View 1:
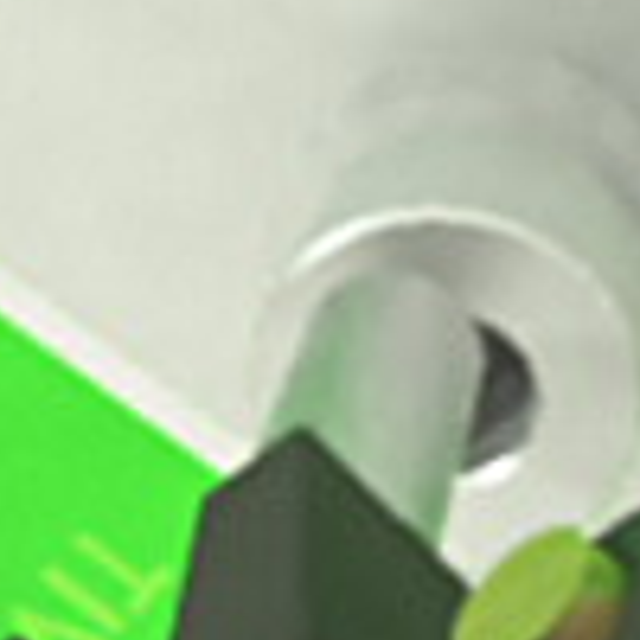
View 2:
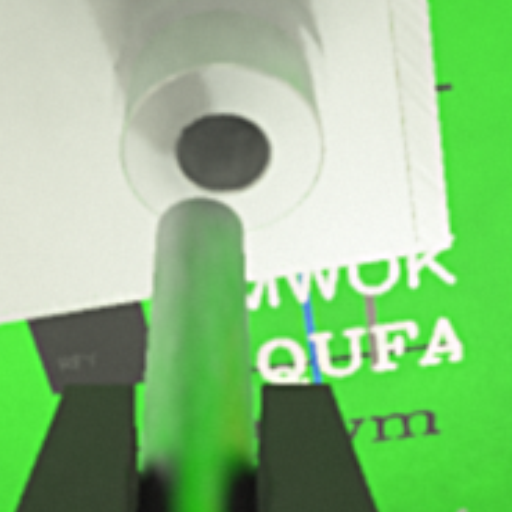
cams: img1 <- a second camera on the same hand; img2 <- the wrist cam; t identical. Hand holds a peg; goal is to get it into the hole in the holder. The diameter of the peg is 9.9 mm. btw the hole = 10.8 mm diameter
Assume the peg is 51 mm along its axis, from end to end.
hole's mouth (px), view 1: (443, 398)
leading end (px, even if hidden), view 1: (395, 341)
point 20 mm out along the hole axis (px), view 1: (394, 586)
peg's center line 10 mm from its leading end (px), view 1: (368, 428)
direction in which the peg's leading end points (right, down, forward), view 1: [0.12, -0.32, 0.94]
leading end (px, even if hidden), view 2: (200, 225)
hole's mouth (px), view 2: (222, 155)
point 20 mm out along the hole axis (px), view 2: (225, 266)
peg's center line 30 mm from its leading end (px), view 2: (198, 429)
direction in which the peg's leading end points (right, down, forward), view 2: [-0.06, -0.55, 0.83]
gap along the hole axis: 5 mm
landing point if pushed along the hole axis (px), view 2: (200, 197)
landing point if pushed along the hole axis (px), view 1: (408, 300)
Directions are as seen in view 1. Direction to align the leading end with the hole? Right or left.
right
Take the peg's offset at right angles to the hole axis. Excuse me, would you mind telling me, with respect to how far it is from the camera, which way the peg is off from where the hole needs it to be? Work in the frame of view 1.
Too near the camera
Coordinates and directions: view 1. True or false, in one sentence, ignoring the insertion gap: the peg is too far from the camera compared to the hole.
False, it is not too far from the camera.
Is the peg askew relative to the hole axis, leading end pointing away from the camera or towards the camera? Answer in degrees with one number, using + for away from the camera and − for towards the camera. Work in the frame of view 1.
0
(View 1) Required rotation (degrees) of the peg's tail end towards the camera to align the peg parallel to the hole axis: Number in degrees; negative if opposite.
0
